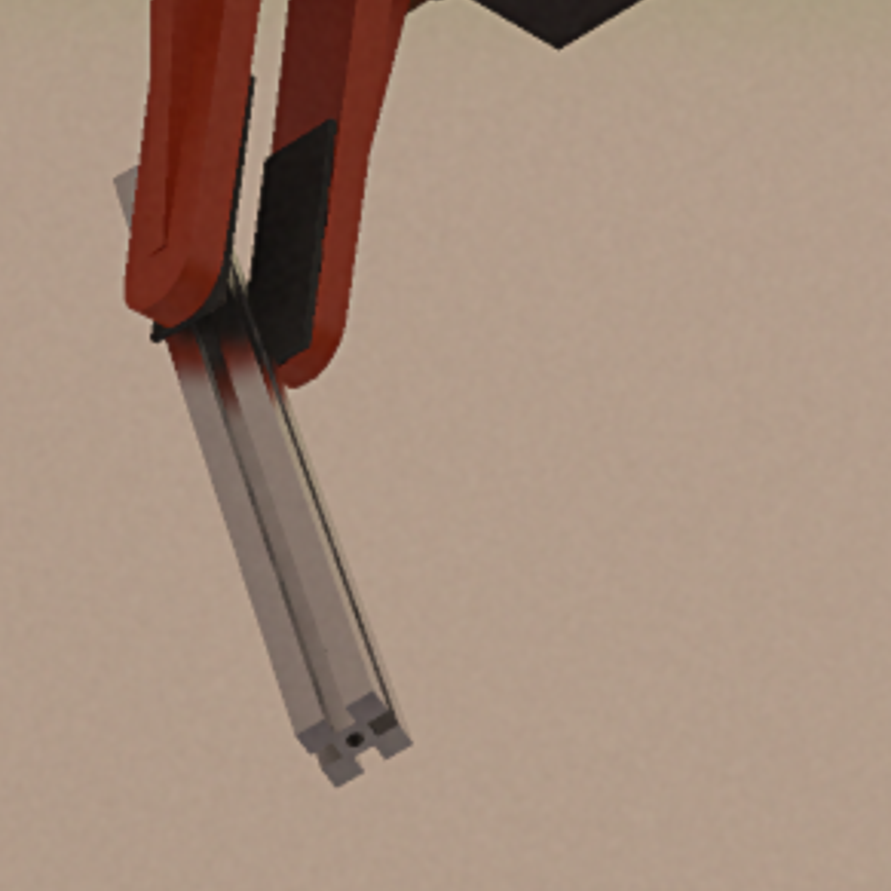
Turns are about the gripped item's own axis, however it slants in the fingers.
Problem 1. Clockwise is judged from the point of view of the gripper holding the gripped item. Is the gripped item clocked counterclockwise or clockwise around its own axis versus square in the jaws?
counterclockwise
